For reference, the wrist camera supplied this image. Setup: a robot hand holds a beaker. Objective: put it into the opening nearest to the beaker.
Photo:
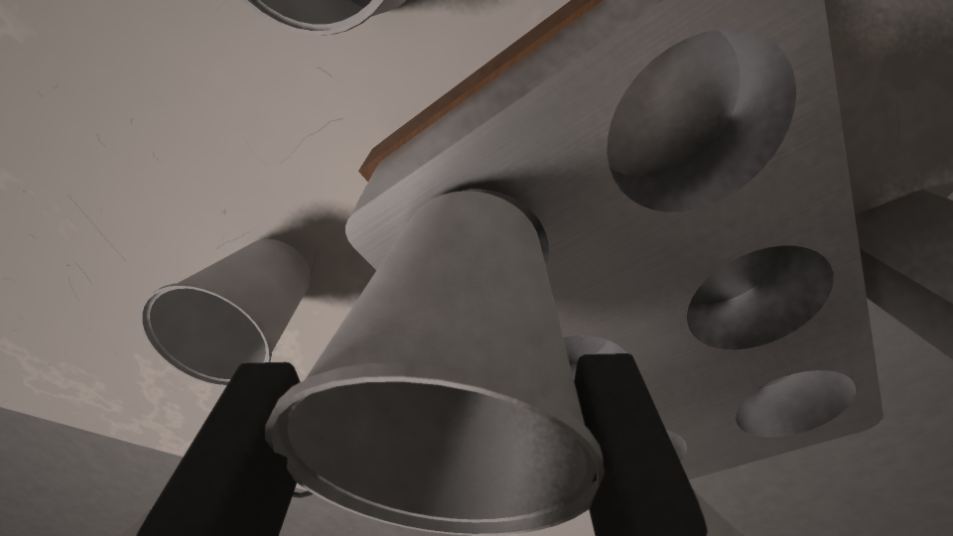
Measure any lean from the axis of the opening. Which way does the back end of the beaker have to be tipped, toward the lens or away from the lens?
Toward the lens
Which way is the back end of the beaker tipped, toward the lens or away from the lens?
Away from the lens
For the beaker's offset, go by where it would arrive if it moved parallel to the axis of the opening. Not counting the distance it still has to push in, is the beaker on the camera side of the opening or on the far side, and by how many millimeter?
On the camera side, 5 mm.
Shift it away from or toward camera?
Away
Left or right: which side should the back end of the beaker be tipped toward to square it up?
Right
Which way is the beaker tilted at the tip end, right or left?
Right
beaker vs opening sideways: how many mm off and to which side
1 mm, left
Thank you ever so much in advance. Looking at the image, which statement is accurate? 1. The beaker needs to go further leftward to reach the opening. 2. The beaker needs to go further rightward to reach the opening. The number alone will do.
2
